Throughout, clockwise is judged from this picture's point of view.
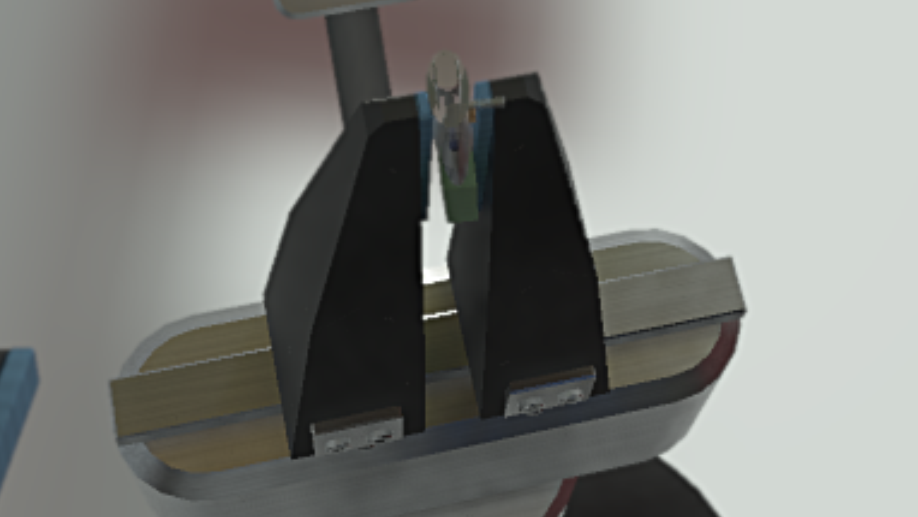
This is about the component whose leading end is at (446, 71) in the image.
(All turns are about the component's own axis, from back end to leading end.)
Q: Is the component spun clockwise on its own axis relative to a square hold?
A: Yes

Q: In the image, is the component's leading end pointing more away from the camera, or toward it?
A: Toward
